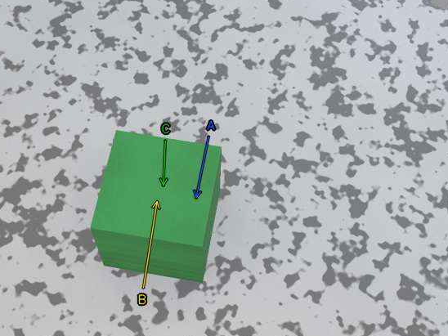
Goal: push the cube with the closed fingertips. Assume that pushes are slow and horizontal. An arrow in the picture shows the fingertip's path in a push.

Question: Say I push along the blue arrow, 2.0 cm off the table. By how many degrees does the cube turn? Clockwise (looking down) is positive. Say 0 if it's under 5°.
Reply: 30

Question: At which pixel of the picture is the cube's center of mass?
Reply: (160, 208)

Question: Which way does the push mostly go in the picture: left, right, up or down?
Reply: down
